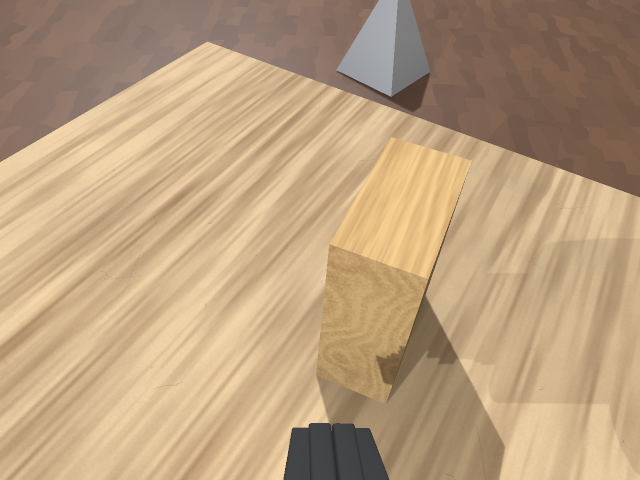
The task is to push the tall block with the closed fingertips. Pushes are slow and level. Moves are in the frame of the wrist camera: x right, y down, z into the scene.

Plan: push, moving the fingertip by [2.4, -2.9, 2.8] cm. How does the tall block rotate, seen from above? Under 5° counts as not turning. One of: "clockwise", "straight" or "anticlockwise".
anticlockwise
